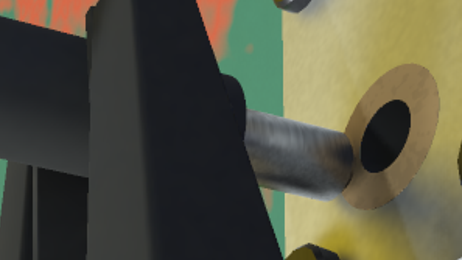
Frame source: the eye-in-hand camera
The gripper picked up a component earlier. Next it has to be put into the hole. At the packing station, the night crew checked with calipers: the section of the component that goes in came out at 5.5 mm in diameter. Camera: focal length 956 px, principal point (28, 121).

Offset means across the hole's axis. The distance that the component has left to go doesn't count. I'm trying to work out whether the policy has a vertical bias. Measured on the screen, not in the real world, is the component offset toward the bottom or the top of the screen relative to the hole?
Bottom
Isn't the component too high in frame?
No
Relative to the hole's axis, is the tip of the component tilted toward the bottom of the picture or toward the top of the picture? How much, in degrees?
Up, 7 degrees
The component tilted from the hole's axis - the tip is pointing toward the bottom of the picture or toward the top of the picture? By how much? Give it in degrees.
Up, 7 degrees
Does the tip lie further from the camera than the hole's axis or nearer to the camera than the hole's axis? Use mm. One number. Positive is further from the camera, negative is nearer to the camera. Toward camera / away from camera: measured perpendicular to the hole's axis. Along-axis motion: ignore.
3.4
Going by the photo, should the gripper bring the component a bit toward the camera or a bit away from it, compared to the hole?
A bit toward the camera, 3.4 mm.
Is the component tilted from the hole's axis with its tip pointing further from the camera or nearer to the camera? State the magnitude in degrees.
Further, 4 degrees
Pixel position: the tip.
(339, 168)
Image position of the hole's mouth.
(385, 136)
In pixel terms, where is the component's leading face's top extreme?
(347, 144)
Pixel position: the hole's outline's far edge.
(365, 129)
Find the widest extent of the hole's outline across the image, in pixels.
79 px
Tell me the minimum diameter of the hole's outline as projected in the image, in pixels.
42 px
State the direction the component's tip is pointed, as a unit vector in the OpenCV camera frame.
[0.94, 0.22, 0.26]
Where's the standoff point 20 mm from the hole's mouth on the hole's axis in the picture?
(140, 39)
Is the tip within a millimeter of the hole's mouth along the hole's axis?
Yes
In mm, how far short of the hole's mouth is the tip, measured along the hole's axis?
0.4 mm
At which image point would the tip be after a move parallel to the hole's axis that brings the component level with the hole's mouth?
(344, 170)
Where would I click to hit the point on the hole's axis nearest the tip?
(380, 134)
